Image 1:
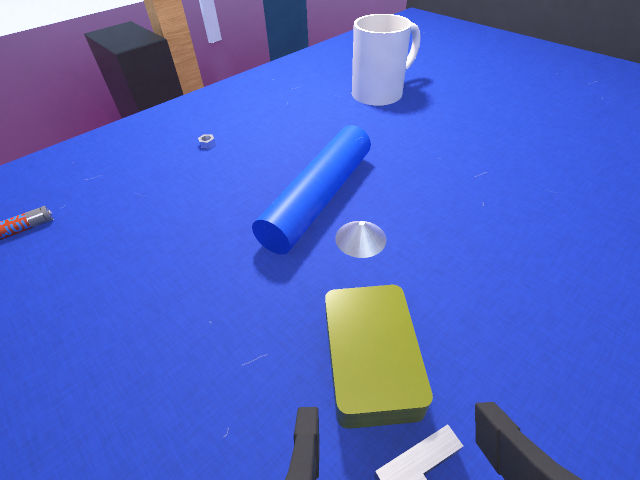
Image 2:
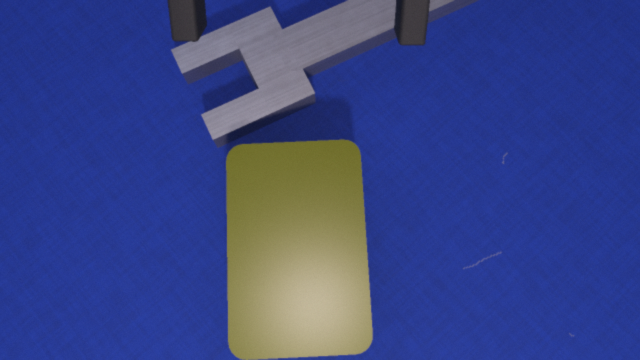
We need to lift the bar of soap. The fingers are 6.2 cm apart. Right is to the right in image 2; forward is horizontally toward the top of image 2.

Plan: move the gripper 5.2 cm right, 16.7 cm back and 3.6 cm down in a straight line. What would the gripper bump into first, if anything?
Nothing
